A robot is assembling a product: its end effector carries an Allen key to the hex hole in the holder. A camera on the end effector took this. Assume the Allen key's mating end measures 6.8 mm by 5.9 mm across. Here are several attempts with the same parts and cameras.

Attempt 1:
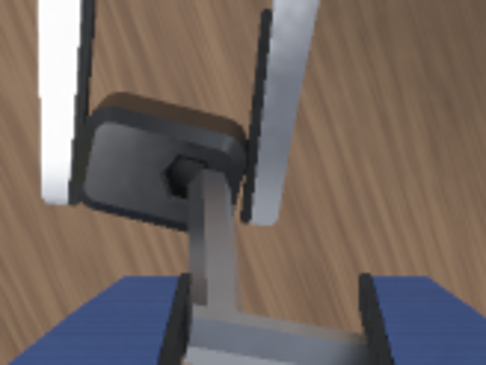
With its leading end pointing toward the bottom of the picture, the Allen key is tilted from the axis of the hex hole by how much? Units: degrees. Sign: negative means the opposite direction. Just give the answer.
-4
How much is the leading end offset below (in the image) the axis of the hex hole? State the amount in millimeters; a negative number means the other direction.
0.6
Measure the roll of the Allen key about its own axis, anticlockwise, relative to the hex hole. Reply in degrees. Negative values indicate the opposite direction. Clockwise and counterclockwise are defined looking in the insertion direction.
2
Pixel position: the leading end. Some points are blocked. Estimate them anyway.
x=209, y=187

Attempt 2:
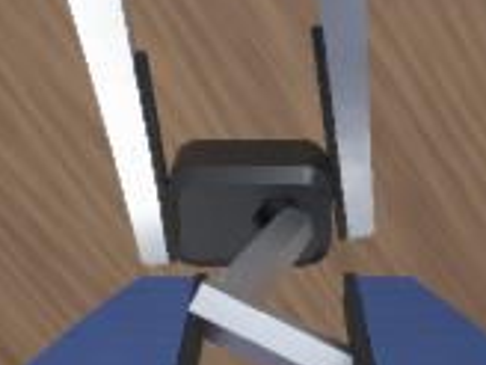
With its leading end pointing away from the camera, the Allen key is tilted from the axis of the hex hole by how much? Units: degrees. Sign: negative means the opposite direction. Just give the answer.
12
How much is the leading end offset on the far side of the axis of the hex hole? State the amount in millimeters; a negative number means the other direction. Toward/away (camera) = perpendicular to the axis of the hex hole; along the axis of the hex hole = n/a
0.8
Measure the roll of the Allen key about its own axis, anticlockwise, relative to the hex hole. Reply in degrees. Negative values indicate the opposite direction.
-24
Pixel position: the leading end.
x=294, y=226

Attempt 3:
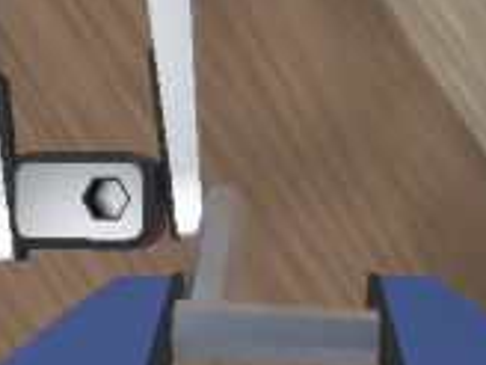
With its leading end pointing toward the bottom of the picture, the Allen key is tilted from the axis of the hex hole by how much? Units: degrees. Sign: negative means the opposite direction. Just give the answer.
-15
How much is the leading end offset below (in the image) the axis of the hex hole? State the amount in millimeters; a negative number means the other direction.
0.6
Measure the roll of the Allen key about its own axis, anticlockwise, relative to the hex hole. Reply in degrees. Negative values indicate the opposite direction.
-3
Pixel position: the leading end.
x=224, y=202

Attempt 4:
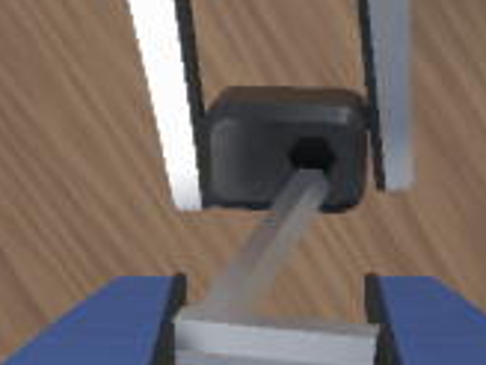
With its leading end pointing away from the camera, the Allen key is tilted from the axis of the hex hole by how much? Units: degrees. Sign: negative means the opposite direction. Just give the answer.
-4
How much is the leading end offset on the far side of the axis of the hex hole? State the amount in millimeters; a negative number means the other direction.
3.8
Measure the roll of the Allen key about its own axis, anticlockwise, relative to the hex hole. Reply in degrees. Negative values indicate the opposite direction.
1
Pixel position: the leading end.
x=310, y=186

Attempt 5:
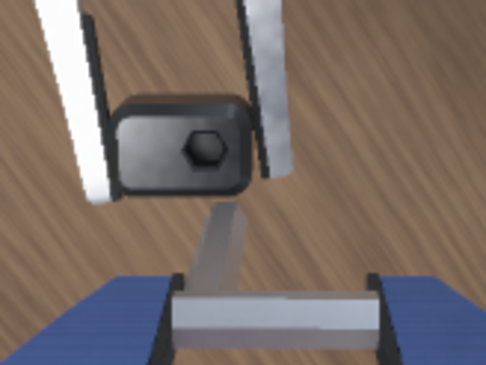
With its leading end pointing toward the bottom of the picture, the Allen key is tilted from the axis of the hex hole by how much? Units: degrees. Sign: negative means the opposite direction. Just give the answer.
2
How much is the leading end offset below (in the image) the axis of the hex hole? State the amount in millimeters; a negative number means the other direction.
5.6
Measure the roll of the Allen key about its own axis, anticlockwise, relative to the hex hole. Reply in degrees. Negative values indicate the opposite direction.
0
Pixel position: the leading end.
x=226, y=219

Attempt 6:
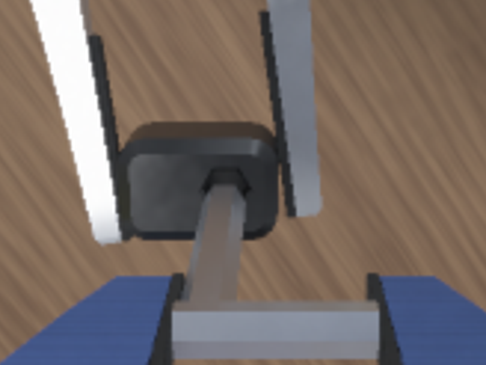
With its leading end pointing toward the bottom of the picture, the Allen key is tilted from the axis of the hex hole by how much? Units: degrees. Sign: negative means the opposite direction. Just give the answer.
0
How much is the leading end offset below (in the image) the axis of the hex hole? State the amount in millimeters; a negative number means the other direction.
0.0
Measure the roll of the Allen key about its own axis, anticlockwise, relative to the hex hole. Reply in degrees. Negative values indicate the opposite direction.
0
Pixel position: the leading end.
x=224, y=202

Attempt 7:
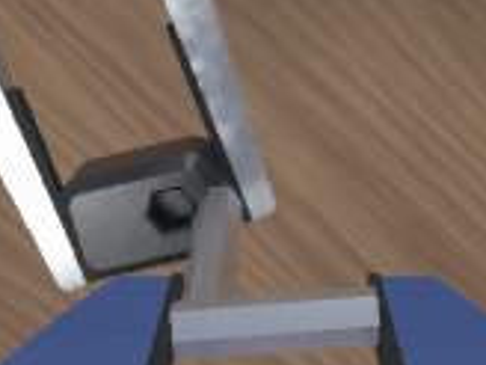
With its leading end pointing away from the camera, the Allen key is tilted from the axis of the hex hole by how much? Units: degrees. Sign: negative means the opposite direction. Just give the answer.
1
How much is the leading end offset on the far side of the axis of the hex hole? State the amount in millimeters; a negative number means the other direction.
-3.9
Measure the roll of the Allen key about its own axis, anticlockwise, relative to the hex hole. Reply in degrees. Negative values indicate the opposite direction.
-9
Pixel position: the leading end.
x=220, y=203
